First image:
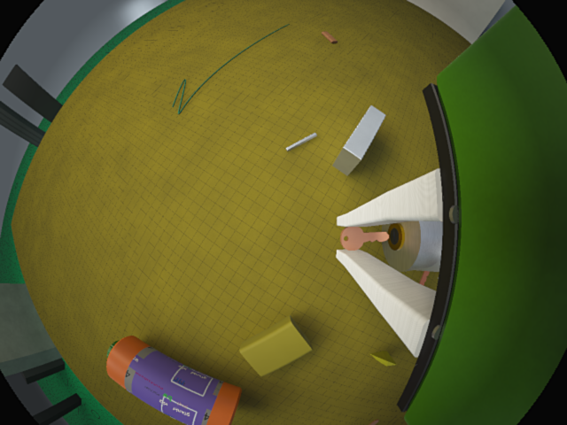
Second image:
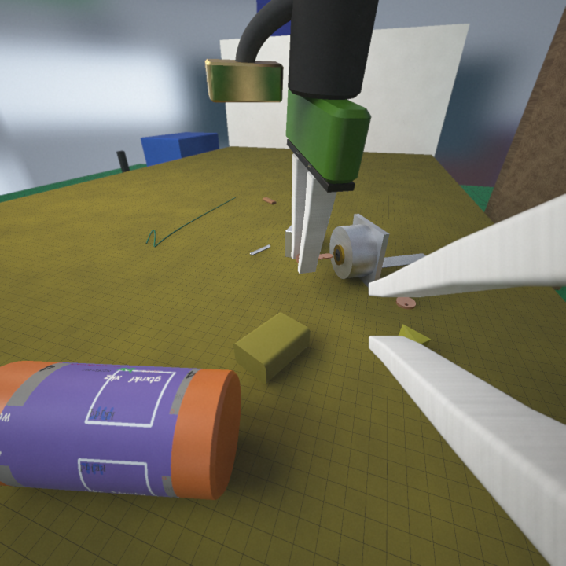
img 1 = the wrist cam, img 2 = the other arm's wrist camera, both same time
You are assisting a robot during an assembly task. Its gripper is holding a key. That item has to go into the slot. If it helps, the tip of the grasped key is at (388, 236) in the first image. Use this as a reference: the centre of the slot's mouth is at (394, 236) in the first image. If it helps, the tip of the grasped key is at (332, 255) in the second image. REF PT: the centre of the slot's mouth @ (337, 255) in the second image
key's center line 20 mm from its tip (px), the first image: (367, 237)
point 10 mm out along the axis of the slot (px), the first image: (384, 236)
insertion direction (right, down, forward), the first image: [1.00, 0.00, 0.00]
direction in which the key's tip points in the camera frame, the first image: [1.00, 0.00, 0.00]
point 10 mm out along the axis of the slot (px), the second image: (329, 256)
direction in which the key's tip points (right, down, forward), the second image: [0.97, -0.13, 0.22]
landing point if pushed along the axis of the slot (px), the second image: (337, 255)
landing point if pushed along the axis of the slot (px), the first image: (394, 236)
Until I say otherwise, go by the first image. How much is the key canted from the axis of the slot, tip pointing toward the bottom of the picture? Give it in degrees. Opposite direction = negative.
0
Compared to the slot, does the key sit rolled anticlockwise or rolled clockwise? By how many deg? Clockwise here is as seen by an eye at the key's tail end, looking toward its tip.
Hard to tell from this view: probably between 22 degrees clockwise and 16 degrees anticlockwise. A closer look or another angle would help.
